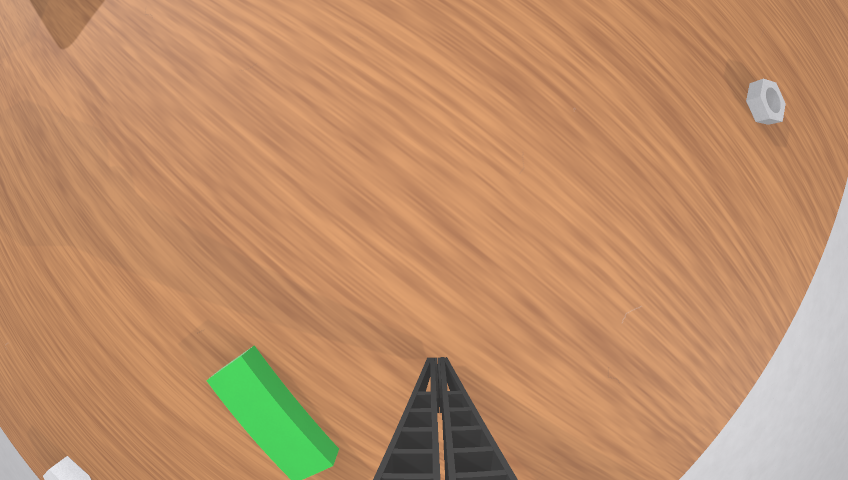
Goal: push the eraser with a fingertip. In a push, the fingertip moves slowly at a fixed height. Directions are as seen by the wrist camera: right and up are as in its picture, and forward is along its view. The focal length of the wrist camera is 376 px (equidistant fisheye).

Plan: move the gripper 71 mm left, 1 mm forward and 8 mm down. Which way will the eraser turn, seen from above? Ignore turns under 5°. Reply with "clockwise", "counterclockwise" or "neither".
counterclockwise
